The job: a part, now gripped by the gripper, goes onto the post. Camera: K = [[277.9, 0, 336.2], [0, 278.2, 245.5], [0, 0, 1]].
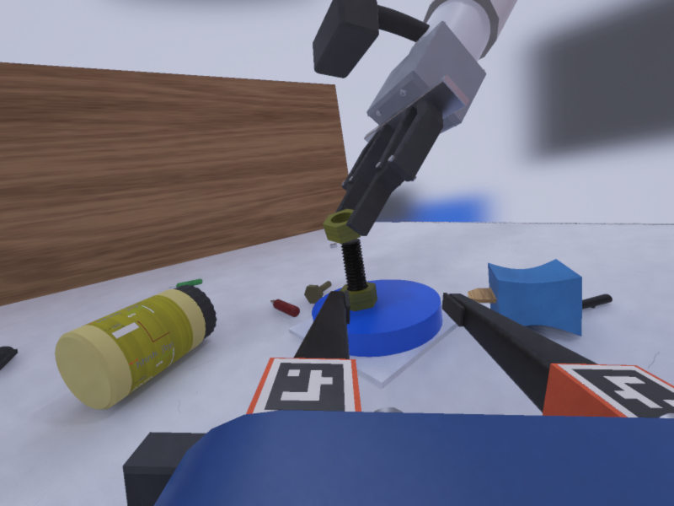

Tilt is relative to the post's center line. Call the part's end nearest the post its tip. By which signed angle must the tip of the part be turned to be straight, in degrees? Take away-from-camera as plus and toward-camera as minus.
-18°
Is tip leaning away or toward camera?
away
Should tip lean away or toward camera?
toward
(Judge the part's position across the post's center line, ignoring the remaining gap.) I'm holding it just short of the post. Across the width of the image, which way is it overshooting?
To the left.
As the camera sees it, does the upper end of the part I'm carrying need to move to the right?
Yes
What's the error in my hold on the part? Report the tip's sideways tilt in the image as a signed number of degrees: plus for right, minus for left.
6°
